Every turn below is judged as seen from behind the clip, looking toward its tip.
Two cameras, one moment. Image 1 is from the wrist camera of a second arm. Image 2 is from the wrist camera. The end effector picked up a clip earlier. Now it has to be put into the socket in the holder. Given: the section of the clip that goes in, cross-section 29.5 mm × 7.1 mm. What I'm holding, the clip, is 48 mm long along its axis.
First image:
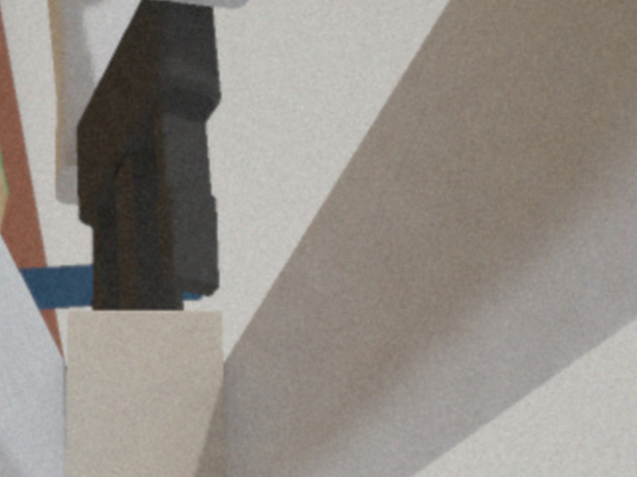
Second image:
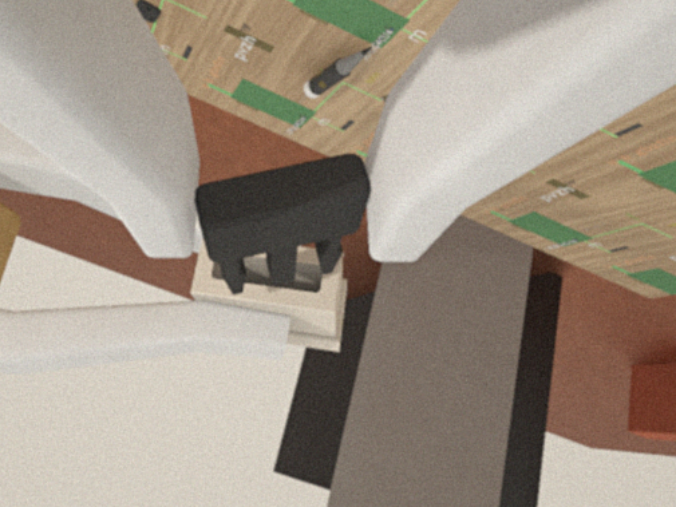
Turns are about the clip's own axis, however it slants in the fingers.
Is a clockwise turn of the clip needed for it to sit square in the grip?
Yes
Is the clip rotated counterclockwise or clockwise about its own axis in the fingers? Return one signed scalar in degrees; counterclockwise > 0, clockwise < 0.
+14
